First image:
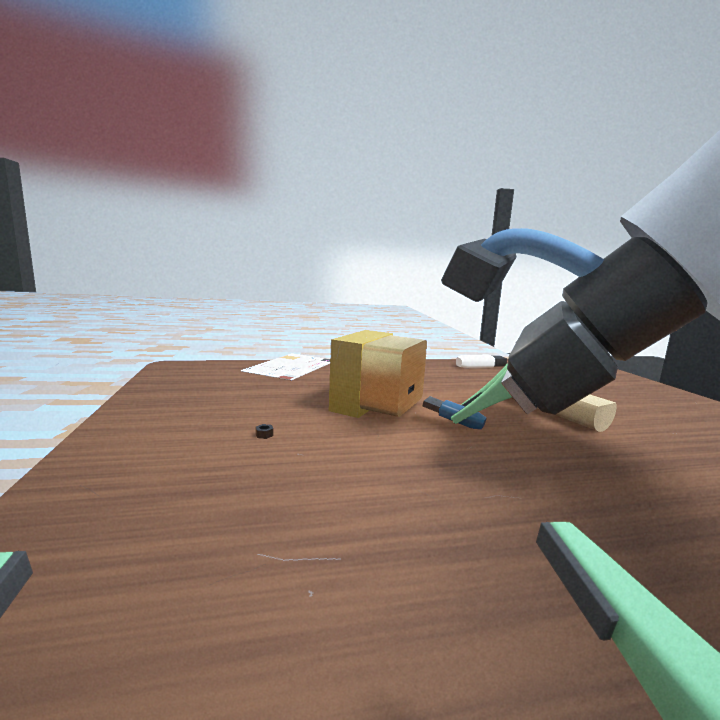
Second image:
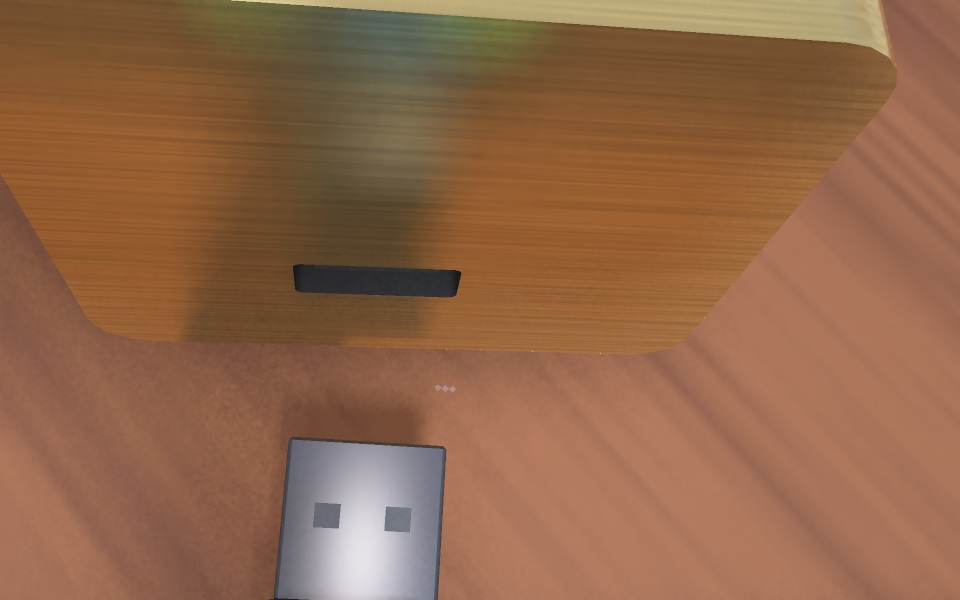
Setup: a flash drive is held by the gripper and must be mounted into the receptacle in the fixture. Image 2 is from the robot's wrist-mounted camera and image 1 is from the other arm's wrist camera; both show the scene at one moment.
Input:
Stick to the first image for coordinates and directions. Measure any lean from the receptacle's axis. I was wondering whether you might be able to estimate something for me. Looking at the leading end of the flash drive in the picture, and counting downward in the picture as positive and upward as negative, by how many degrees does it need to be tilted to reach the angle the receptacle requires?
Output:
+10°
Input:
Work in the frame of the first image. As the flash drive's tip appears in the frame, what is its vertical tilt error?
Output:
Tip tilted up
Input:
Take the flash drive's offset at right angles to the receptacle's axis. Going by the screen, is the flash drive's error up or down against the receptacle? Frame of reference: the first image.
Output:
The error is down on the screen.
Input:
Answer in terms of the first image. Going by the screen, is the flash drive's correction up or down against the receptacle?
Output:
The correction is up on the screen.
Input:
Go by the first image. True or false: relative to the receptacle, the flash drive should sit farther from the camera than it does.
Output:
False
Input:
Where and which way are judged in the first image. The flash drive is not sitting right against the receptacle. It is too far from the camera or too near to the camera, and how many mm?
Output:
Too far from the camera, by 1.8 mm.
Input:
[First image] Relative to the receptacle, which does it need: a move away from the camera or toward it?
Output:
toward
